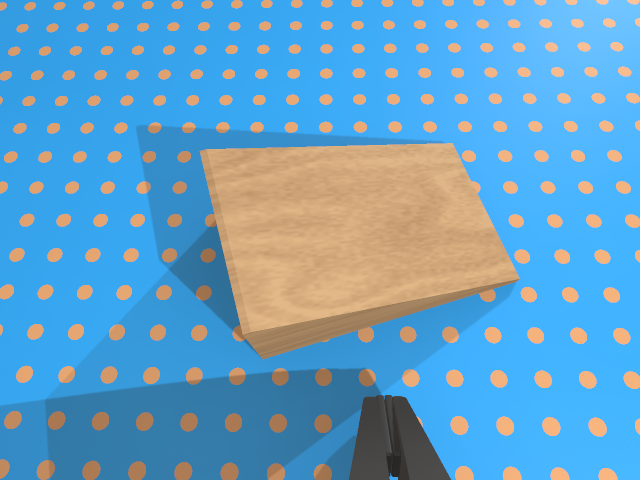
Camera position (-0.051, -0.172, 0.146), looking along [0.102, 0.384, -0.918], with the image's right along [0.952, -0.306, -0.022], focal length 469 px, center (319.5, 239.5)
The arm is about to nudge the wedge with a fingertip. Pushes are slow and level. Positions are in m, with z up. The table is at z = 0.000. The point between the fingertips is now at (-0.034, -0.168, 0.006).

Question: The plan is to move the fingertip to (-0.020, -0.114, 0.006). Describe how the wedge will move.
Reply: It slides, and turns counterclockwise by about 20° (seen from above).

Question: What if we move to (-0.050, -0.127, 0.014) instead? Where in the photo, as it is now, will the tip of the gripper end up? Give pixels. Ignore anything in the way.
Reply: (286, 282)
